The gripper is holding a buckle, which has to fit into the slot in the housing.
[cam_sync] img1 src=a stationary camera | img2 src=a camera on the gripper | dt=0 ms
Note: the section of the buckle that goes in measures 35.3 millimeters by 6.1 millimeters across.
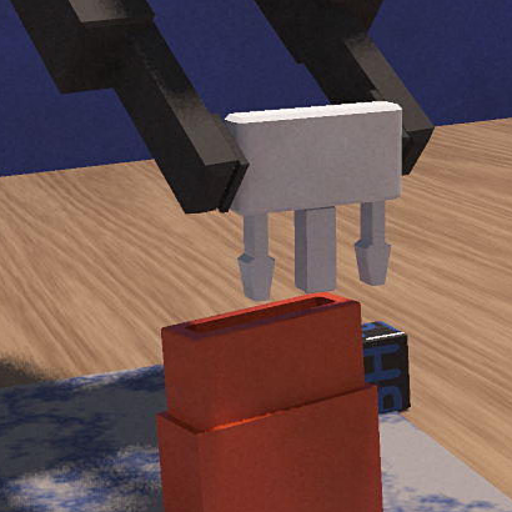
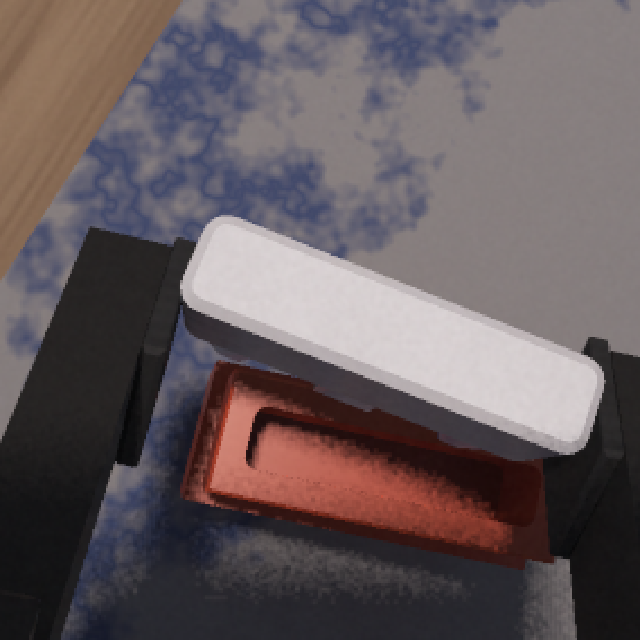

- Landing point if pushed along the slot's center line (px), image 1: (317, 313)
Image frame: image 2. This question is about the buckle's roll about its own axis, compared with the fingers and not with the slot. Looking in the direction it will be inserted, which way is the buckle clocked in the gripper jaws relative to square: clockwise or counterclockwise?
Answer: Clockwise
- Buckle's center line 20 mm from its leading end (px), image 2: (370, 357)
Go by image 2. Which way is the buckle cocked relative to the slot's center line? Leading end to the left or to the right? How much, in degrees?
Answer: 1° right
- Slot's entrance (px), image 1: (261, 314)
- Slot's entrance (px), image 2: (396, 467)
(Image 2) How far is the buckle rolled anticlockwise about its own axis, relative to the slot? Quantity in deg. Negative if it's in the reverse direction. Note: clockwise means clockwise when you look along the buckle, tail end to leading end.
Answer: -9
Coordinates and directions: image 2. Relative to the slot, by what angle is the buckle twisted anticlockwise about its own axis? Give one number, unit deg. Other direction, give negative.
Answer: -9
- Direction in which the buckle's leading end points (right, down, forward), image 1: [0.03, 0.97, 0.23]
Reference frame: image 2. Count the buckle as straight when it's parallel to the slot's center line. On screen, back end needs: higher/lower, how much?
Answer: Lower, 2°
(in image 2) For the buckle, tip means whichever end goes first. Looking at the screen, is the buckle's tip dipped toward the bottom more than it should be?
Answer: Yes
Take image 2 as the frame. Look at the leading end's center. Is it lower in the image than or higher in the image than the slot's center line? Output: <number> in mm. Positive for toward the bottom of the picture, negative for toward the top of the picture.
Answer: -10.4
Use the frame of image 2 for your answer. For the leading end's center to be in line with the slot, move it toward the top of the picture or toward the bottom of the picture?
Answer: Down
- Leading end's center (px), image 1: (315, 289)
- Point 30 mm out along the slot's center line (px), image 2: (448, 471)
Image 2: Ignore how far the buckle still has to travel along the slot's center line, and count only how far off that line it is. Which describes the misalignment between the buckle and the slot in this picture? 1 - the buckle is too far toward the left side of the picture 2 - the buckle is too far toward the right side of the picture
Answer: 1
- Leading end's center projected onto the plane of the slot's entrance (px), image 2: (343, 379)
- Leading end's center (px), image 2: (349, 376)
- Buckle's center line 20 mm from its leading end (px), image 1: (315, 200)
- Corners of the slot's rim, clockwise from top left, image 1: (182, 327), (319, 295), (338, 301), (199, 333)
